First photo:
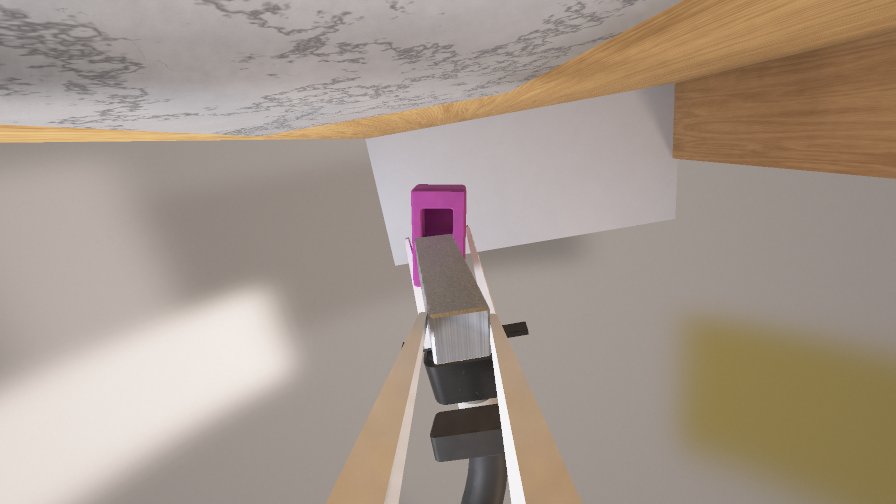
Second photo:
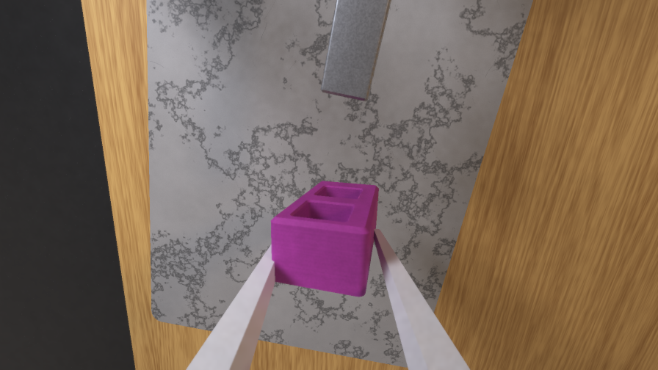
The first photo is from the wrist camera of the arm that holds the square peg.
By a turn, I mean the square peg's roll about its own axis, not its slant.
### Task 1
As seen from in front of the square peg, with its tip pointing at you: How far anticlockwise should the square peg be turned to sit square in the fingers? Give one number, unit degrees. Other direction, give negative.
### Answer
+4.3
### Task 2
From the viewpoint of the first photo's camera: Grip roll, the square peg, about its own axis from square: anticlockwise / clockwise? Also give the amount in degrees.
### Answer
4.3° anticlockwise
